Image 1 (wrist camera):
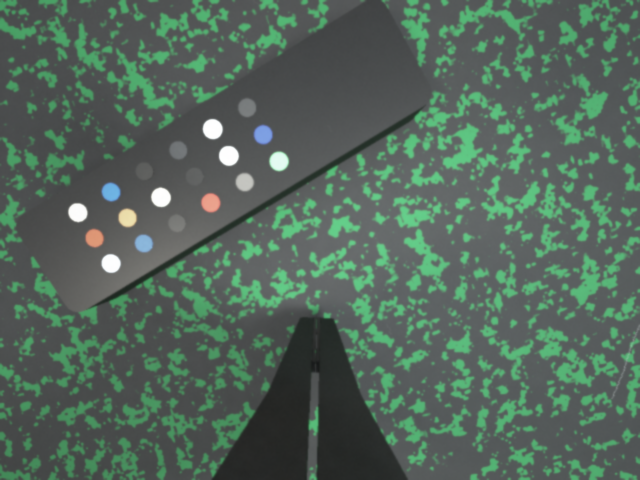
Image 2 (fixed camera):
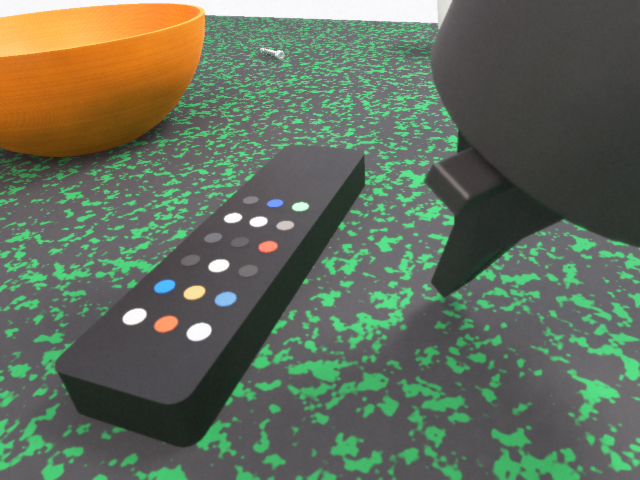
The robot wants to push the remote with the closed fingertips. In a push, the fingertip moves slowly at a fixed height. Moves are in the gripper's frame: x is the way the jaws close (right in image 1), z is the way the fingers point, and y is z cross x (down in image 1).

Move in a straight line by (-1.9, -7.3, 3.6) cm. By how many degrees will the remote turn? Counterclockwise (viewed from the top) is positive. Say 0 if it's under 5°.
19

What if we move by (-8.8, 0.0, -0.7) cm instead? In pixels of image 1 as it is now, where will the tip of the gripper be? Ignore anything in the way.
(109, 327)
